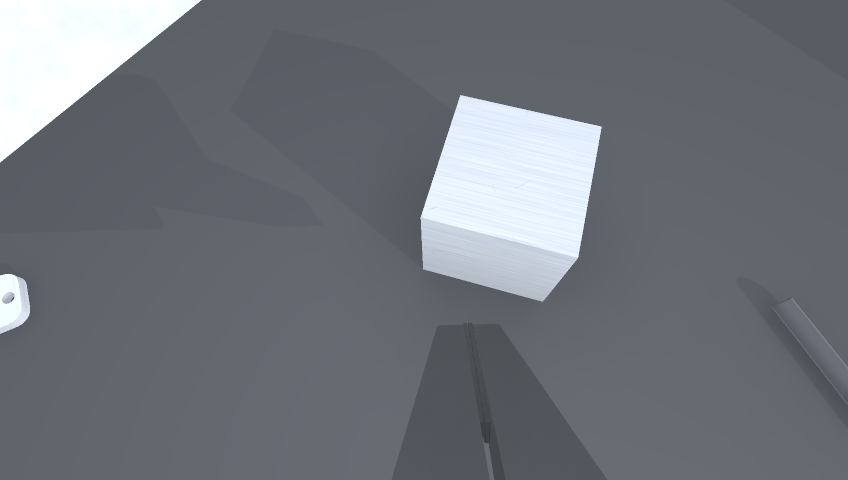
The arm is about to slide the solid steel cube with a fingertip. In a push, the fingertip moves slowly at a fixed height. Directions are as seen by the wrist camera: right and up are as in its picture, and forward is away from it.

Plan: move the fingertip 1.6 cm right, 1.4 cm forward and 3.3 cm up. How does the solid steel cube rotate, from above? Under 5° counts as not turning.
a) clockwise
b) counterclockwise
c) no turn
b

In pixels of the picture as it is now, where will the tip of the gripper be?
(519, 205)

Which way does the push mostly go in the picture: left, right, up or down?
up

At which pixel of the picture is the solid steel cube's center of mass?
(504, 204)

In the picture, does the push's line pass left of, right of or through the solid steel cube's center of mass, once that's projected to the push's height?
Right of it
